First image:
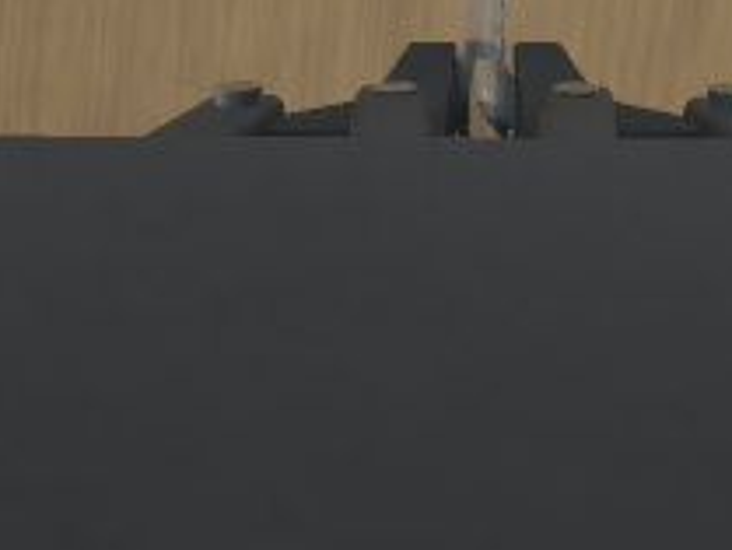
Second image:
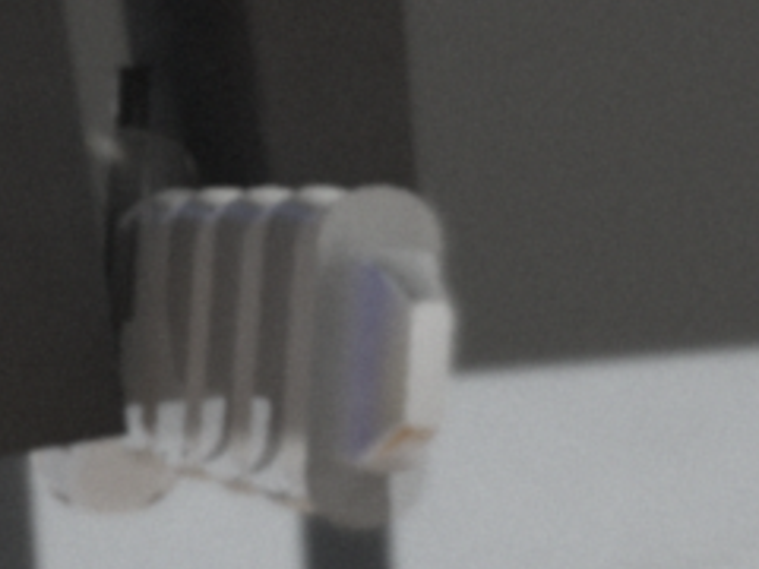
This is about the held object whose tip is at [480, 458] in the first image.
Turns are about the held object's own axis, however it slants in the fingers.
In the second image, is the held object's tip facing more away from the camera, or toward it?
Toward

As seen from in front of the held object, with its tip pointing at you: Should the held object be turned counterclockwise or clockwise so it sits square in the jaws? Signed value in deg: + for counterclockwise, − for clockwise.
11
